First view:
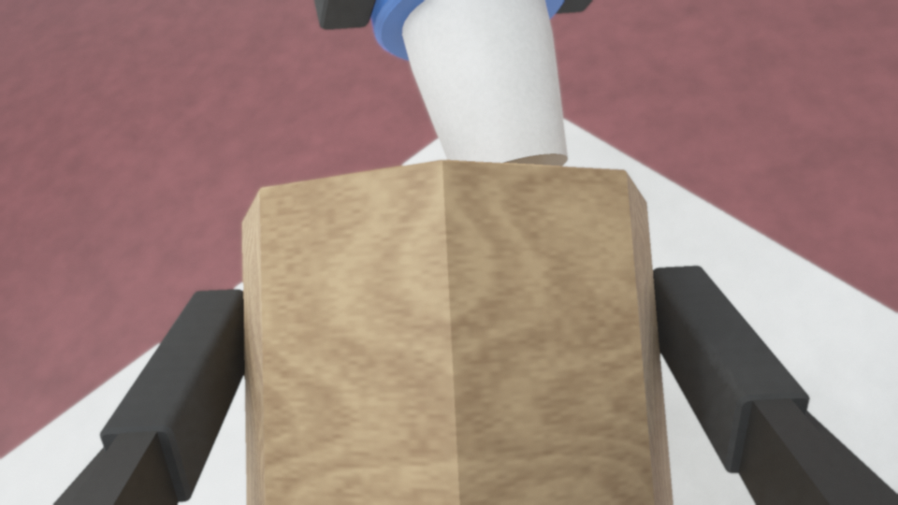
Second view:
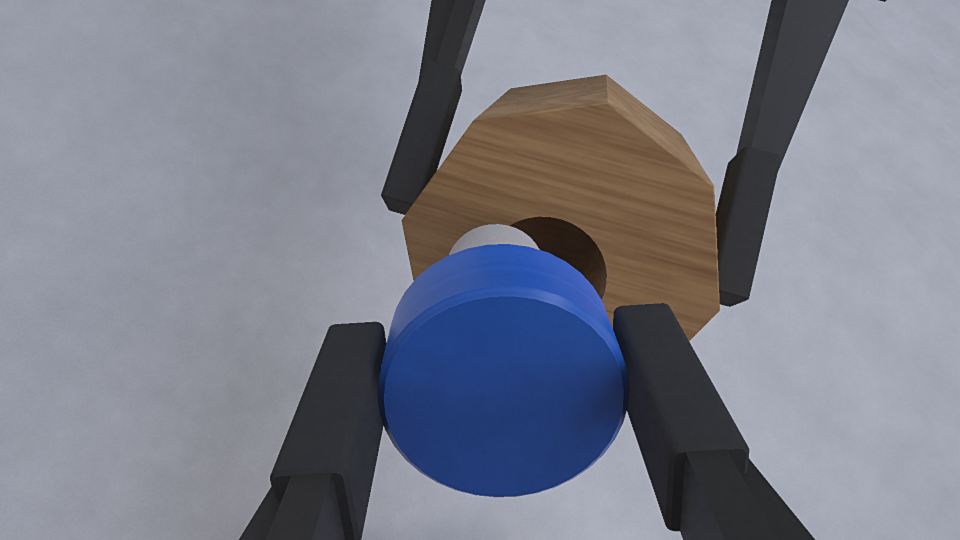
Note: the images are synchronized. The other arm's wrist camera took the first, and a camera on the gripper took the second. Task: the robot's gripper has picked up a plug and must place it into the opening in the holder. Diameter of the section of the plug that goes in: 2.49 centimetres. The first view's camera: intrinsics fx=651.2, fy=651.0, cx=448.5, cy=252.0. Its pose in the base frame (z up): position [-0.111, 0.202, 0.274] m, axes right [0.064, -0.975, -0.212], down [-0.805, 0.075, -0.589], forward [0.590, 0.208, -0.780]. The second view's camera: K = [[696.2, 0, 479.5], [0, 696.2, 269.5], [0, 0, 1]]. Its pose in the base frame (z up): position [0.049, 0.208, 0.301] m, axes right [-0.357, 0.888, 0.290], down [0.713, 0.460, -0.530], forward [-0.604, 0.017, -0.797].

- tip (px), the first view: [512, 173]
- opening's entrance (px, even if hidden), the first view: [457, 213]
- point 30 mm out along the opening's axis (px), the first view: [448, 44]
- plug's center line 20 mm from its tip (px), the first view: [484, 64]
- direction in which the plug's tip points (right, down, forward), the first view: [0.23, 0.96, -0.13]
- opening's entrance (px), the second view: [543, 276]
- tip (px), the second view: [495, 269]
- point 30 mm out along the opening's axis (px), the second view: [528, 342]
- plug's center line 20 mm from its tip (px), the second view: [498, 318]
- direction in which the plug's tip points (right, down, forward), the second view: [-0.01, -0.41, 0.91]
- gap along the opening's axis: 6.1 mm
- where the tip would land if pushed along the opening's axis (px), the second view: [499, 259]
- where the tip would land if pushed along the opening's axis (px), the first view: [514, 209]
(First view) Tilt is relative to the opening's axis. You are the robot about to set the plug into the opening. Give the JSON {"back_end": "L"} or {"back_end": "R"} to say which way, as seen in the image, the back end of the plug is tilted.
{"back_end": "L"}
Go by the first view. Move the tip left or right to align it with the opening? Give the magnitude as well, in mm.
9.6 mm left
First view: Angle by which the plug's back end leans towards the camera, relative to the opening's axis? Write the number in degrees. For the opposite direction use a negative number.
0
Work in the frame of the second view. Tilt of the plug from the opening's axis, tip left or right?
left
